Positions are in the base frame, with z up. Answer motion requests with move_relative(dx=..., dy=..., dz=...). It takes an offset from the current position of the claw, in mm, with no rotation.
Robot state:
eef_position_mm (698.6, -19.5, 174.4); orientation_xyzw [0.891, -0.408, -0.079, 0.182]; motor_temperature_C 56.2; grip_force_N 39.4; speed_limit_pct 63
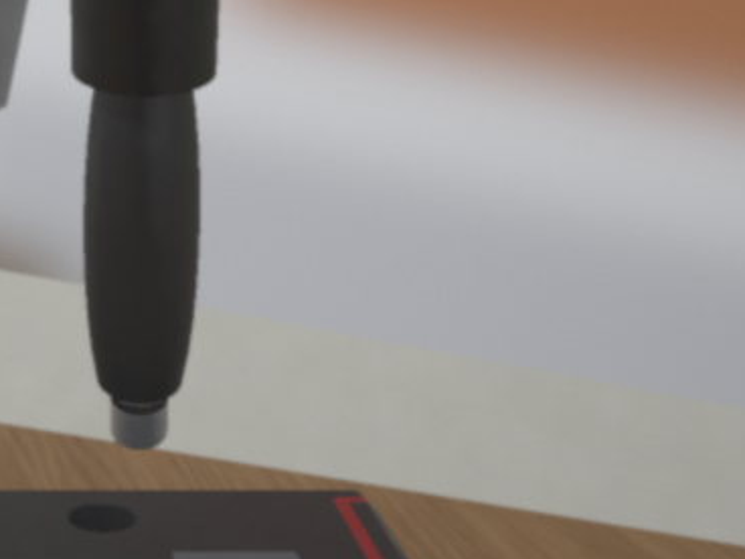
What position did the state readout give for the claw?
(698.6, -19.5, 174.4)
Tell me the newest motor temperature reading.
56.2 C
